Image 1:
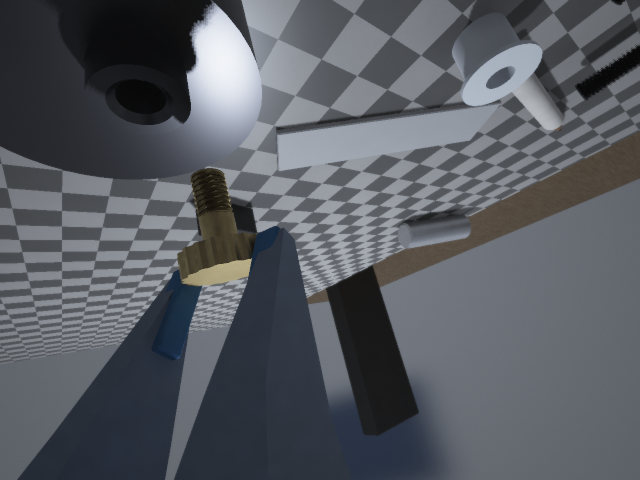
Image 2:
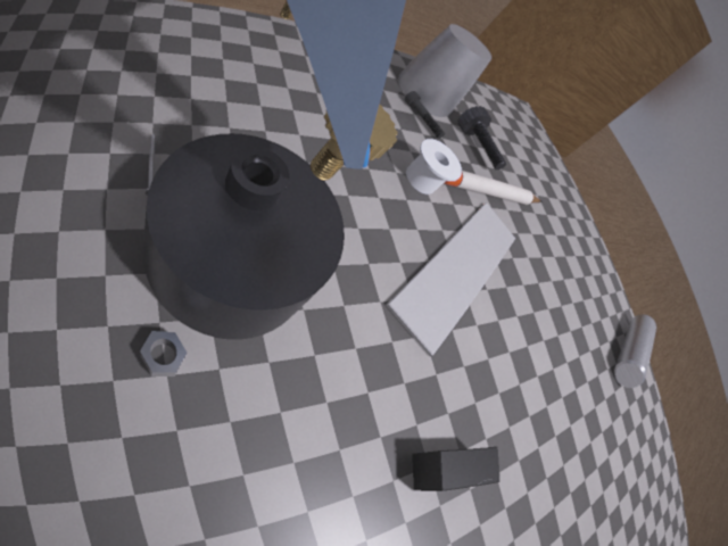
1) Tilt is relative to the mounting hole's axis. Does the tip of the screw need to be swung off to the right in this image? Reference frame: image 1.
Yes.

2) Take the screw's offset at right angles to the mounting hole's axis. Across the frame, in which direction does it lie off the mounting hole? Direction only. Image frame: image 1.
right

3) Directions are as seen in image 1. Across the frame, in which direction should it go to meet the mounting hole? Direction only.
left

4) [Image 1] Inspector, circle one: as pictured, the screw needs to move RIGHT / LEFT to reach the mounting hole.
Left

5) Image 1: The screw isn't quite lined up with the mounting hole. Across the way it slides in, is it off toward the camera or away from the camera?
away

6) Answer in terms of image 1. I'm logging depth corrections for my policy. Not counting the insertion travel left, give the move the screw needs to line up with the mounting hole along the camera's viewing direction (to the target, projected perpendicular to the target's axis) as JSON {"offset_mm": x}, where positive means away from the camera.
{"offset_mm": -13.6}

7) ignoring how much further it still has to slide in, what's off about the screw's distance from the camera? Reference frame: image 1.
it's too far

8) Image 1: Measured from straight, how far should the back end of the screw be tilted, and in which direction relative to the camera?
4°, toward the camera

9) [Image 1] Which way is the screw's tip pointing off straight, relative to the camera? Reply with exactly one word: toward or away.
toward
